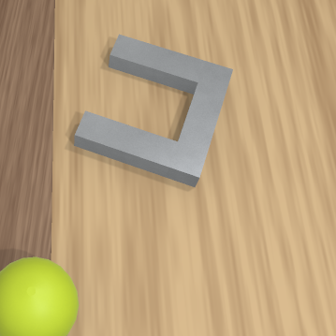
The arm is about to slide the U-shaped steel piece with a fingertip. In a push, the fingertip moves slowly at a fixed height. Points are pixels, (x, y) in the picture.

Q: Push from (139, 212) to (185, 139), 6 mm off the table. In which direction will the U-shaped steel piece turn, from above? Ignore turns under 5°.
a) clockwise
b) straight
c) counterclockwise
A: c
